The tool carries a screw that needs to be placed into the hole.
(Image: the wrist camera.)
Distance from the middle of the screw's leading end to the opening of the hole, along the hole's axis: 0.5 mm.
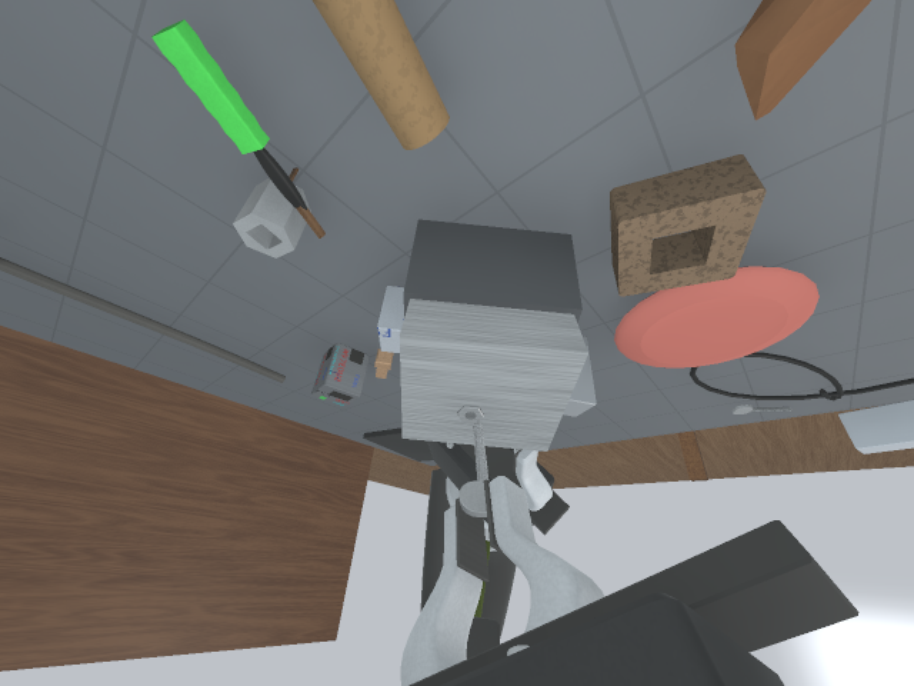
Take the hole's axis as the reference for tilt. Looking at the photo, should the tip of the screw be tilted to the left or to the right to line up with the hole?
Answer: To the right.

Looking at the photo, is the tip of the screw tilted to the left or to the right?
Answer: To the left.

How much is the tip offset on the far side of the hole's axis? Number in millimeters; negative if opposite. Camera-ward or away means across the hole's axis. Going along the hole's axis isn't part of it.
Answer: 5.7

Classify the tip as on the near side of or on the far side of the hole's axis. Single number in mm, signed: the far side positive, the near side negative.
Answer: 5.7

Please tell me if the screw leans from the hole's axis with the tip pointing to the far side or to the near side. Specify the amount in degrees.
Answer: Far side, 10 deg

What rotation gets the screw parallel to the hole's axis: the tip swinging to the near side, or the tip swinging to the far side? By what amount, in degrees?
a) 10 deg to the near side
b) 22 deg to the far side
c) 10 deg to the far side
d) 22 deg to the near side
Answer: a

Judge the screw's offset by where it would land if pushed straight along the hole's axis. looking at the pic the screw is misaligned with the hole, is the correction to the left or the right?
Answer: to the left

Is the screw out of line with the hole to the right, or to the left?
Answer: right

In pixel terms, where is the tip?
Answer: [477, 425]

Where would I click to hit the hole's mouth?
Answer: [470, 415]

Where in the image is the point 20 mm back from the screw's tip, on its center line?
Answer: [481, 464]

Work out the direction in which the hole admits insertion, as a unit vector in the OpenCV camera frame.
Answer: [0.05, -0.63, 0.78]

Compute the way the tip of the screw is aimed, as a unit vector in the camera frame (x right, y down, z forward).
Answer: [-0.02, -0.48, 0.88]

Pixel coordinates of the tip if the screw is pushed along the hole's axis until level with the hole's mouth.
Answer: [477, 424]
